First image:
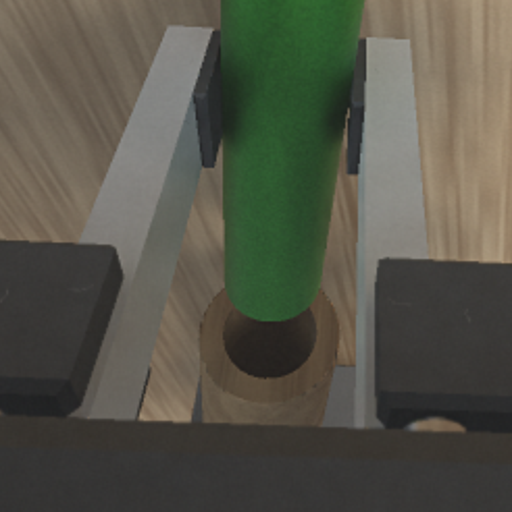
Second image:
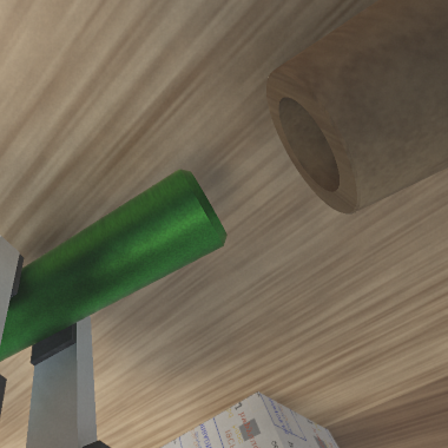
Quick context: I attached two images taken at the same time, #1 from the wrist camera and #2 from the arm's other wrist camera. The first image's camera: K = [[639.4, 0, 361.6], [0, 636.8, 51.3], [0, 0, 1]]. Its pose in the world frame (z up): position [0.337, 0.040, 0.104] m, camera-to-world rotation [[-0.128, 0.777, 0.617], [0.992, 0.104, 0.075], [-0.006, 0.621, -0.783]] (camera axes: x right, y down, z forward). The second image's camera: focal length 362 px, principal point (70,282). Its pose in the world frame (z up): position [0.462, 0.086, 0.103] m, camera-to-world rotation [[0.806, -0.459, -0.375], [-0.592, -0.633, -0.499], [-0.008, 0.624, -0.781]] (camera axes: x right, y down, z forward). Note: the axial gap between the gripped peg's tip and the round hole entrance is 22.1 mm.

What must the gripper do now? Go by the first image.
It's lined up and straight, so push it straight in.
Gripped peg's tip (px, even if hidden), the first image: (273,280)
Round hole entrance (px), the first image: (270,331)
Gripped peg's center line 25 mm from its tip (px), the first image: (278,210)
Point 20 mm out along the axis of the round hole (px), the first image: (274,285)
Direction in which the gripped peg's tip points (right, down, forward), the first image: [-0.13, 0.78, 0.62]
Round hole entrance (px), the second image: (307,145)
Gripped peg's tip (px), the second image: (208,203)
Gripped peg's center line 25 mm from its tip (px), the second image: (117,255)
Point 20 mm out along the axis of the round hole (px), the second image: (216,197)
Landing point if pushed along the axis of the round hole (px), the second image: (307,146)
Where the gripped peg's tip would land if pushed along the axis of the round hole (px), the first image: (269,331)
